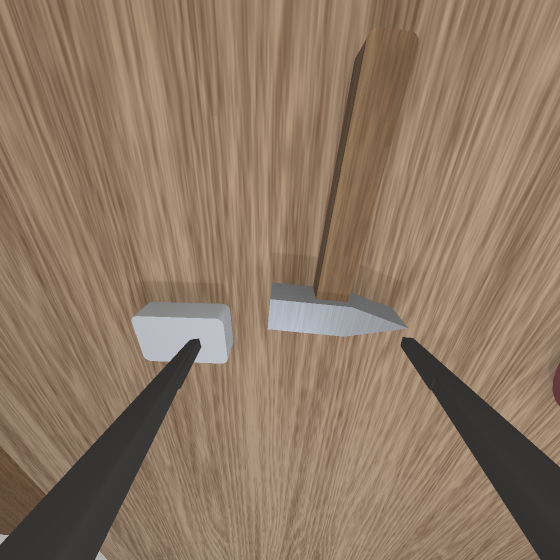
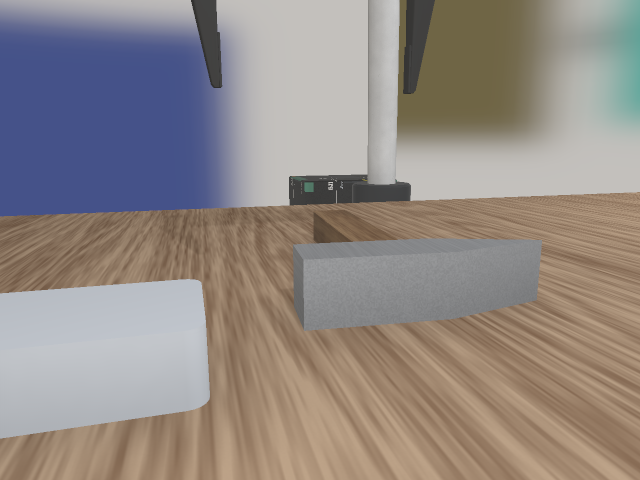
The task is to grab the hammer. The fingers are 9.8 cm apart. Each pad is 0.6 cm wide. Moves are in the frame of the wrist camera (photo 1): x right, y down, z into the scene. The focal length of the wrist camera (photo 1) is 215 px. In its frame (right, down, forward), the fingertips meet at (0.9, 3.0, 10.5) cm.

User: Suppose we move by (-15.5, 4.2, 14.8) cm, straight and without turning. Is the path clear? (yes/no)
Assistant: no

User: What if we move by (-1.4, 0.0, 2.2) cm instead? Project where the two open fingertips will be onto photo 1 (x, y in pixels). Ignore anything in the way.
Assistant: (189, 332) and (355, 330)

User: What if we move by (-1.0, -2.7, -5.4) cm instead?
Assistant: (78, 295) and (492, 288)

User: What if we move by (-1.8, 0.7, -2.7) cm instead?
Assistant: (126, 381) and (392, 381)

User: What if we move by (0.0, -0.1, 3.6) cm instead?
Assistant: (220, 325) and (369, 324)
